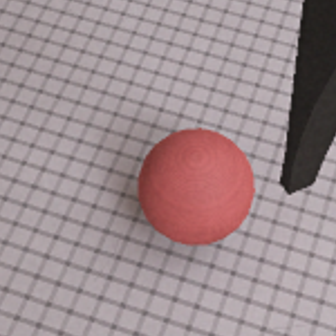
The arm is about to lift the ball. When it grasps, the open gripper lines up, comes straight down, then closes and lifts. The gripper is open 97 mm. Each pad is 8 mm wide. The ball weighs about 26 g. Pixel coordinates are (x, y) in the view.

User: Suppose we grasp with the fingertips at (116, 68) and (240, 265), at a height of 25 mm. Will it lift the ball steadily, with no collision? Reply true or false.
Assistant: true
